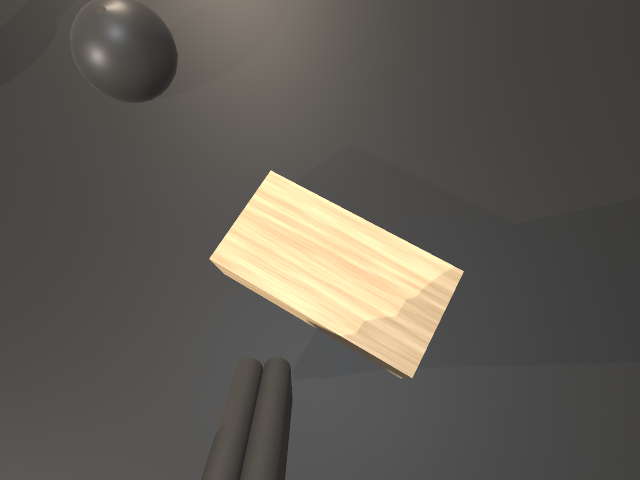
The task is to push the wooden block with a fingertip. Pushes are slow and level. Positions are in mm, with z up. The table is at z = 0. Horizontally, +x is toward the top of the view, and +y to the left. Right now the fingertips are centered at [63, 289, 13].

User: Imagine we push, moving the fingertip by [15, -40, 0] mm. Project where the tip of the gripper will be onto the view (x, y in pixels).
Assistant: [407, 328]

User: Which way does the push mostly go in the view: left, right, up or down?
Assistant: right

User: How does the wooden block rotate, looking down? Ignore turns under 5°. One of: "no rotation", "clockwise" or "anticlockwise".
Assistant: anticlockwise
